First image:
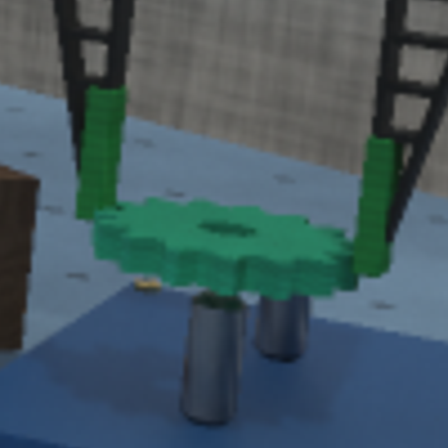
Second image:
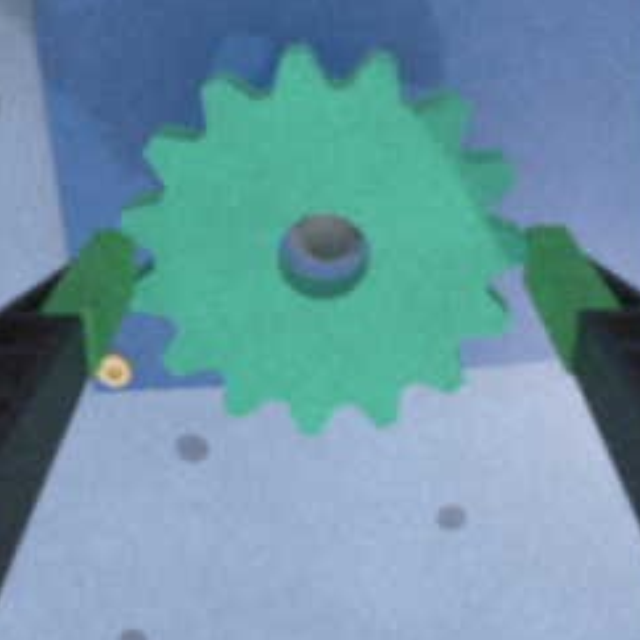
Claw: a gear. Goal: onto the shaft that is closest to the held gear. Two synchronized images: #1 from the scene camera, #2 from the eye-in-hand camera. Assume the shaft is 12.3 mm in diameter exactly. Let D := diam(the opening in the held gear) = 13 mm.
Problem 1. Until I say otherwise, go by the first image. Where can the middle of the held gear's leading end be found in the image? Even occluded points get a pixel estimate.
(224, 264)

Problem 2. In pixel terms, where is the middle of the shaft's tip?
(220, 294)

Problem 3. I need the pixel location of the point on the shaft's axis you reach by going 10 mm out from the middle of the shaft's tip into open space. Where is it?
(226, 249)

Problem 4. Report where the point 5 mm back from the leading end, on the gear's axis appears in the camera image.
(226, 241)

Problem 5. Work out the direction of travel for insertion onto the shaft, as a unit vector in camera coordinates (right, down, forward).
[-0.09, 0.99, 0.12]

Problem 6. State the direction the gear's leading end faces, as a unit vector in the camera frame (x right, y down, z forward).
[-0.09, 0.99, 0.12]

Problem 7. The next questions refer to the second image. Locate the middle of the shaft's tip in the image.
(327, 235)

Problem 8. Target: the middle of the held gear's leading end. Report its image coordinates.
(323, 238)

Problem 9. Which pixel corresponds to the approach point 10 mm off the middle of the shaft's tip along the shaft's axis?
(327, 257)

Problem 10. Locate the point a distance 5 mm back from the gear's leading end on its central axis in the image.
(323, 250)

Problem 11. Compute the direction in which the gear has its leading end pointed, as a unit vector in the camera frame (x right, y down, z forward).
[-0.01, -0.29, 0.96]

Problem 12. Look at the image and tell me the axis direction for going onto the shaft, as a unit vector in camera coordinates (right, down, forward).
[-0.01, -0.29, 0.96]

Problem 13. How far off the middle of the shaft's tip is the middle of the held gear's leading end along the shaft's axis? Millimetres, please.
6.2 mm

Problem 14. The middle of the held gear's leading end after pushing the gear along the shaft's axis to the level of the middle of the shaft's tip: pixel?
(323, 225)

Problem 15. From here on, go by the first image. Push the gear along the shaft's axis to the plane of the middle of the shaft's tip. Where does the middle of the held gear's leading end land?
(220, 292)

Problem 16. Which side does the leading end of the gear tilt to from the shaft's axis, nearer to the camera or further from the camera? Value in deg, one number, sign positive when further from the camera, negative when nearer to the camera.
0.0

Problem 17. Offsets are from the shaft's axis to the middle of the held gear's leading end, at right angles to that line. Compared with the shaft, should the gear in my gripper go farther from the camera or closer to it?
It should go closer to the camera.

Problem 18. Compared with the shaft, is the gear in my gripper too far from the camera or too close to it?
It's too far from the camera.

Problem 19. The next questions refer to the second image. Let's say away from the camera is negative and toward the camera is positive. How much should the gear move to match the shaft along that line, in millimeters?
-1.6 mm

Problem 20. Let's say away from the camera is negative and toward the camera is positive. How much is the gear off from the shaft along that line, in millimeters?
+1.6 mm
